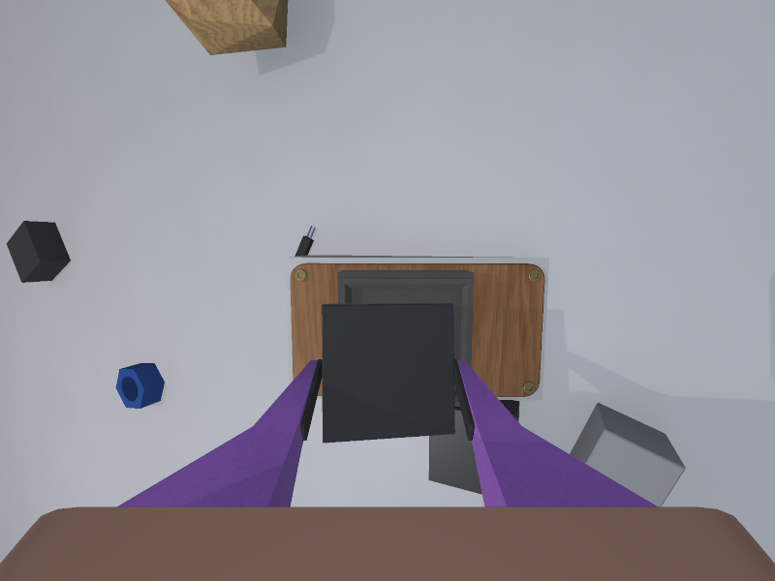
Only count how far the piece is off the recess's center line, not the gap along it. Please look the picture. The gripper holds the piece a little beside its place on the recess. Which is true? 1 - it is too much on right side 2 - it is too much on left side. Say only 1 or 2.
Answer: 2
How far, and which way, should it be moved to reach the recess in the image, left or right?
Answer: 10.3 mm right
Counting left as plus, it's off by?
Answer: 10.3 mm
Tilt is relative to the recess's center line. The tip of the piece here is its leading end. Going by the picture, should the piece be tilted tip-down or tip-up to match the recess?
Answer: tip-up
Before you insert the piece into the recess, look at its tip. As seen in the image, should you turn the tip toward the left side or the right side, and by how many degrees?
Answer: The right side, 10 degrees
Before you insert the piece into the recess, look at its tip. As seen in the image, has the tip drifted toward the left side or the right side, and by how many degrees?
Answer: The left side, 10 degrees
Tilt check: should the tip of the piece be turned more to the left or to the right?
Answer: right
